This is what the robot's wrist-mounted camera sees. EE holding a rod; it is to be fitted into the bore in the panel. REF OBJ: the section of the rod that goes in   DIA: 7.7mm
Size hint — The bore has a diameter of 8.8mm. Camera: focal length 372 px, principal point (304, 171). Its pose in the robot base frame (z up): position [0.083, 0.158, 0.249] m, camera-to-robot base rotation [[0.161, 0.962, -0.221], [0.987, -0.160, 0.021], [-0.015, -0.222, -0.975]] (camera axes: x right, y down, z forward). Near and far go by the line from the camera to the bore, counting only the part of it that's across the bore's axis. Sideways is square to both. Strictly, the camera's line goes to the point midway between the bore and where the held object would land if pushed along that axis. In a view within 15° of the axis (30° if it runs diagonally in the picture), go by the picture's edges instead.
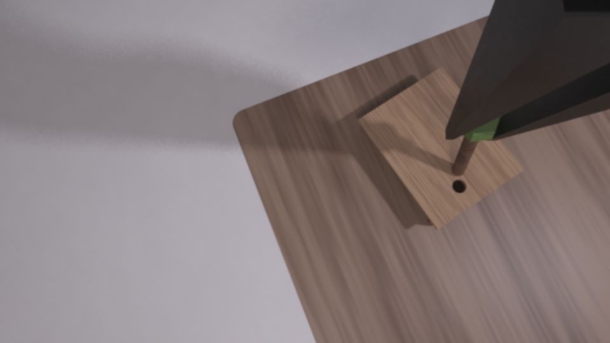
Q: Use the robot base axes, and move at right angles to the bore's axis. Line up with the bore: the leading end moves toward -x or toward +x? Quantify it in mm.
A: +x, 9.5 mm
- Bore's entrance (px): (459, 186)
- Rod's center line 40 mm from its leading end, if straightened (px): (487, 153)

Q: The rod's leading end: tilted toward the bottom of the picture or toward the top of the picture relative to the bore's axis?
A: Down
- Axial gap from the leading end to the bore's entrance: 1.3 mm

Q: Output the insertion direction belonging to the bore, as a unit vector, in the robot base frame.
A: [0.00, 0.00, -1.00]

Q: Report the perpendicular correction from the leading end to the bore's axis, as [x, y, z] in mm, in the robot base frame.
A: [9.5, -1.2, 0.0]
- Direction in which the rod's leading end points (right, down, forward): [0.17, 0.46, 0.87]

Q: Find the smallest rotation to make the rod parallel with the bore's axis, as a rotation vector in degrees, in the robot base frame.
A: [-6, 16, 0]
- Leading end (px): (458, 170)

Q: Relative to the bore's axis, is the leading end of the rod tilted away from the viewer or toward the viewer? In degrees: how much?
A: Away, 1°
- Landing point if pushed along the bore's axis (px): (457, 171)
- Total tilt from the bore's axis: 17°
